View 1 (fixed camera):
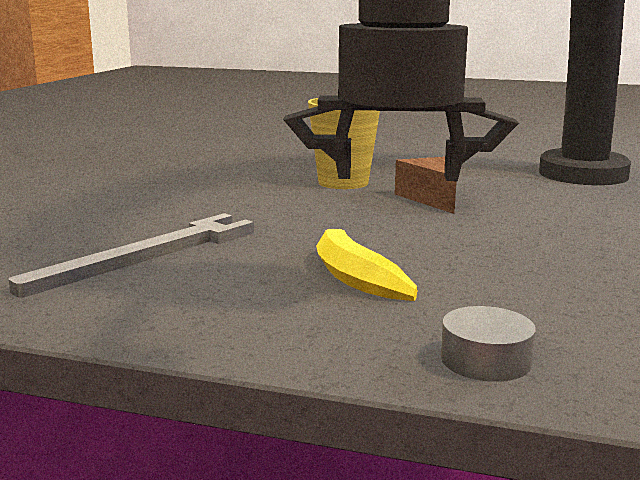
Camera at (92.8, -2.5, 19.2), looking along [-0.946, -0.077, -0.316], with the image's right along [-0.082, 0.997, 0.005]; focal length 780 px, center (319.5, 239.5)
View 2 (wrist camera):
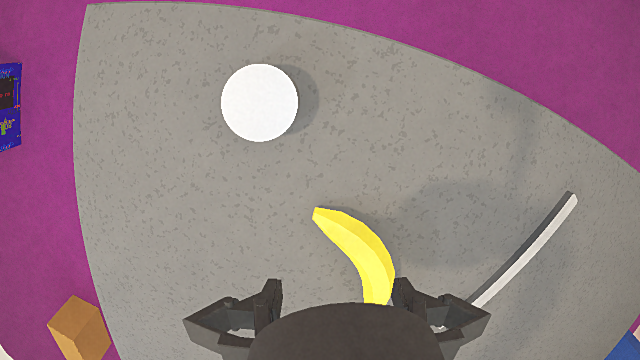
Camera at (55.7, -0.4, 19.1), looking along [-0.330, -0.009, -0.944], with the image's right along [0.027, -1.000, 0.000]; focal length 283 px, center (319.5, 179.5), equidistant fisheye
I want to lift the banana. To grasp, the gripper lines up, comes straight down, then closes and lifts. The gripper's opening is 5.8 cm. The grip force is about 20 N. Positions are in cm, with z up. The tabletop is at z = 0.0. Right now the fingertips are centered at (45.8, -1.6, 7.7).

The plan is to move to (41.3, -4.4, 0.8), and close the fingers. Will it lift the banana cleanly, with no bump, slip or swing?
Yes

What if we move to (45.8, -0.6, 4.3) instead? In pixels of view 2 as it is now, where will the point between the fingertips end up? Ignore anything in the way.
(319, 252)

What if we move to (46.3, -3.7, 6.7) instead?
(375, 269)
